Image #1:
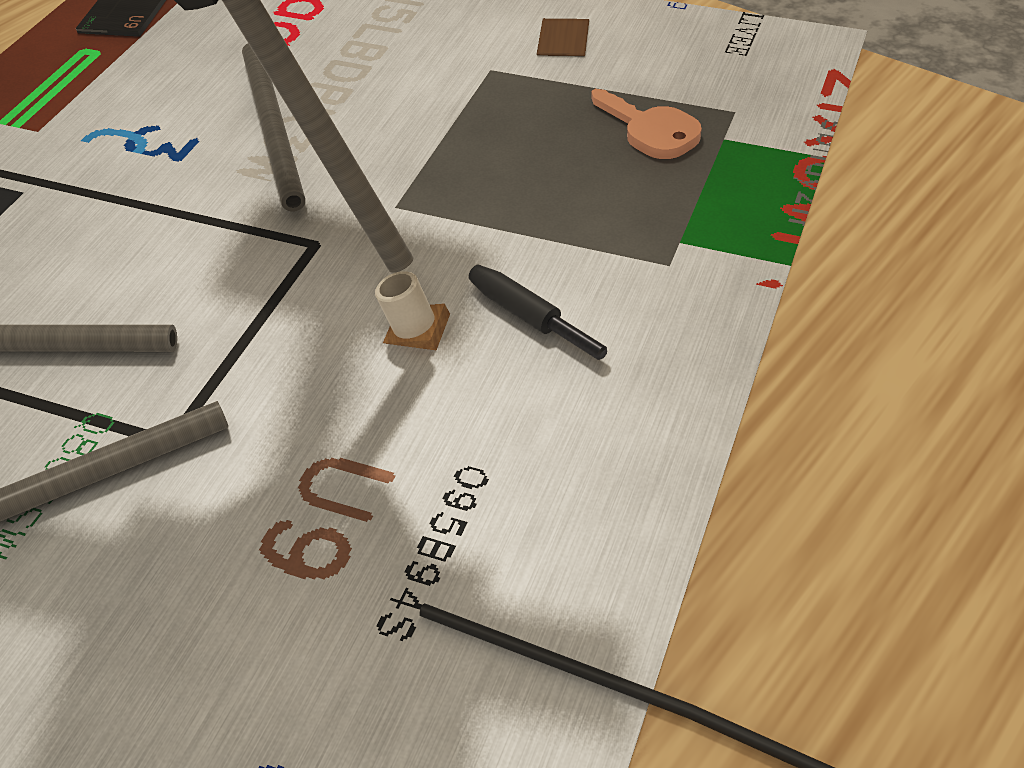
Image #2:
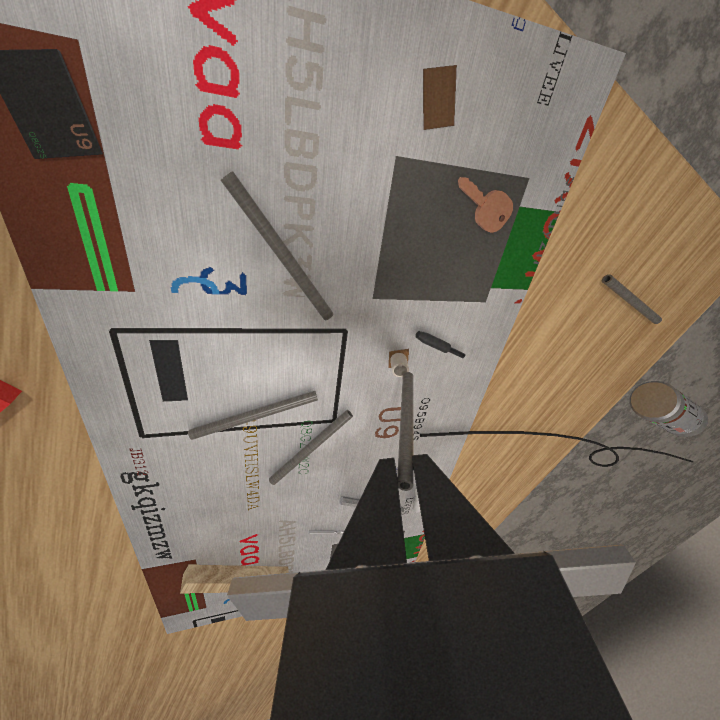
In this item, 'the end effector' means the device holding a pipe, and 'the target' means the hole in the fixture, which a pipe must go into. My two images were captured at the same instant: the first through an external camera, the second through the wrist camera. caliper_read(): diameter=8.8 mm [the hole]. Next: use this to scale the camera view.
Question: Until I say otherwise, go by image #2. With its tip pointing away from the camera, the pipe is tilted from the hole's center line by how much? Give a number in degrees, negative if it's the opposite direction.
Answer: 5
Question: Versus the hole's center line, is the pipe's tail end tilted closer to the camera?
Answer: Yes
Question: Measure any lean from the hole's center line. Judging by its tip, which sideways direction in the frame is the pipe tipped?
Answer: Right
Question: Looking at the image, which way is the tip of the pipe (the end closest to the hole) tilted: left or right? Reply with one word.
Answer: right
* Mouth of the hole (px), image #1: (395, 285)
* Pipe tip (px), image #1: (400, 263)
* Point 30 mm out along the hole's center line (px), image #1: (350, 191)
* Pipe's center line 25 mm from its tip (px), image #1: (351, 182)
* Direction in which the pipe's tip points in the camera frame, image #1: [0.41, 0.71, 0.57]
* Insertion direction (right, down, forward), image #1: [0.29, 0.69, 0.66]
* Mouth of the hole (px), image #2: (400, 370)
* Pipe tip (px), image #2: (408, 376)
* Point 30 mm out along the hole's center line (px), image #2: (405, 399)
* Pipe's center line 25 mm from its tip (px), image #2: (407, 399)
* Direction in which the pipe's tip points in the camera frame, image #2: [0.14, -0.51, 0.85]
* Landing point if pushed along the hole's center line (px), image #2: (406, 370)
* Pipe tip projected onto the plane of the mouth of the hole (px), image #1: (410, 283)
